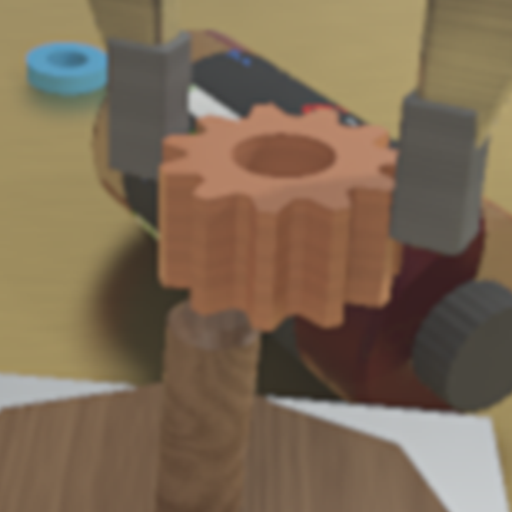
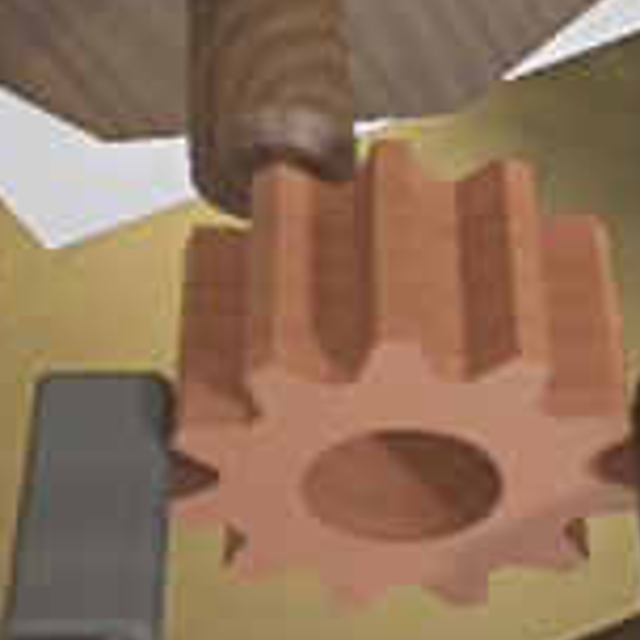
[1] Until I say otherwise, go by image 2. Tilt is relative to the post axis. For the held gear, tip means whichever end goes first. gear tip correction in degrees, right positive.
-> -4

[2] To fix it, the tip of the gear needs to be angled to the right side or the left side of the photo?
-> It needs to be angled to the left side.

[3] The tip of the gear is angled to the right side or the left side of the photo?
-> It is angled to the right side.

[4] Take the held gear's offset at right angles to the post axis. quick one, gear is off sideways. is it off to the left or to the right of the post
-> to the right

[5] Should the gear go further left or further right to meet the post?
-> left

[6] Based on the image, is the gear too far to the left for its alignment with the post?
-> No
